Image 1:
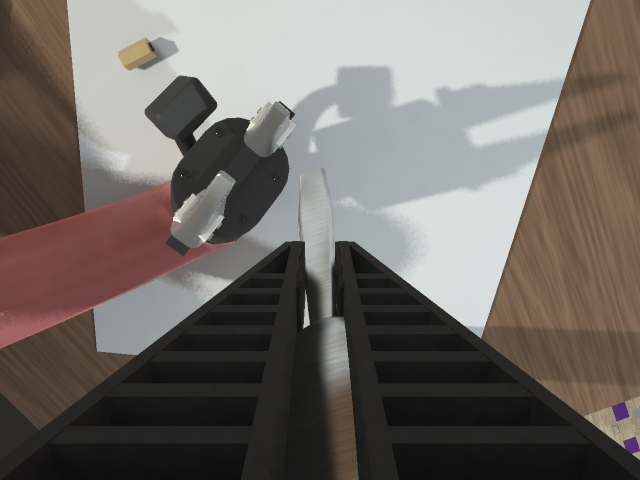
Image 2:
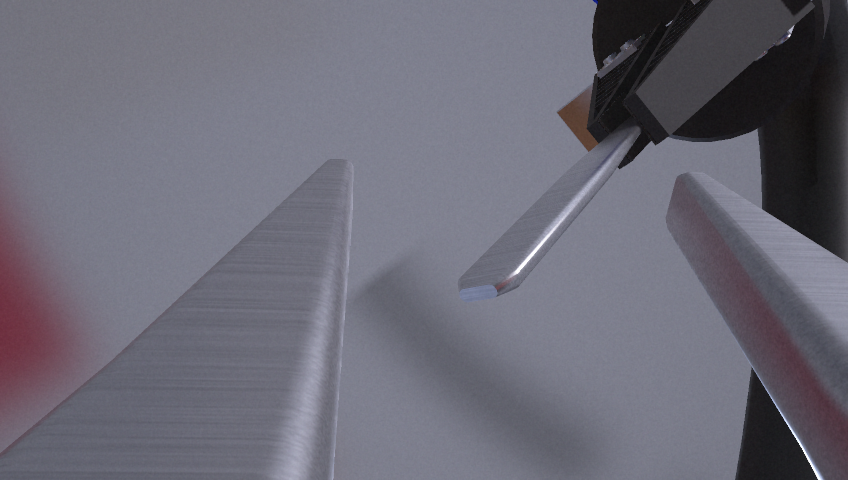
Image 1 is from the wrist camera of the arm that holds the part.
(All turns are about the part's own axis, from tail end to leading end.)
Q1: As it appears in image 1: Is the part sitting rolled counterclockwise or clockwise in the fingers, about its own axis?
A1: counterclockwise
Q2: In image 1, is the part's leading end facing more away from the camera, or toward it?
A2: away
